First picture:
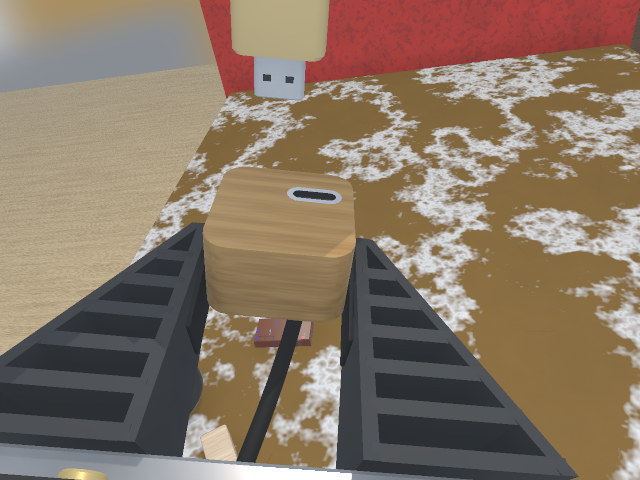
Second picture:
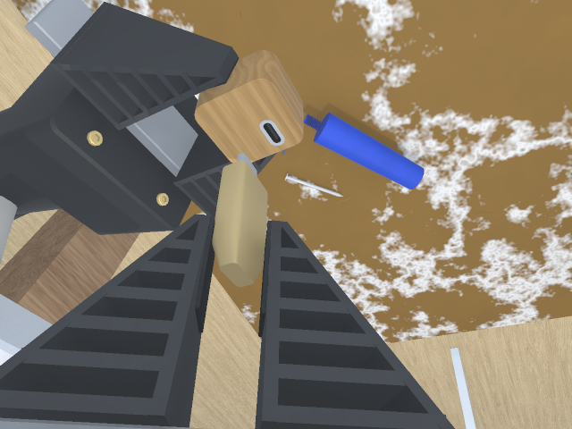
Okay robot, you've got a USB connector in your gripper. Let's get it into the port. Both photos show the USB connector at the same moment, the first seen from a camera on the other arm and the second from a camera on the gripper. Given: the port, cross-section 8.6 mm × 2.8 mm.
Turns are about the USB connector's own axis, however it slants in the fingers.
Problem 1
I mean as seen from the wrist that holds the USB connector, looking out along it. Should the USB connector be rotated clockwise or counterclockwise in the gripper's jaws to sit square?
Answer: clockwise
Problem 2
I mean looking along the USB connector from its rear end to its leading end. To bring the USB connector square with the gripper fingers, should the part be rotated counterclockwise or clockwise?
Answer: clockwise
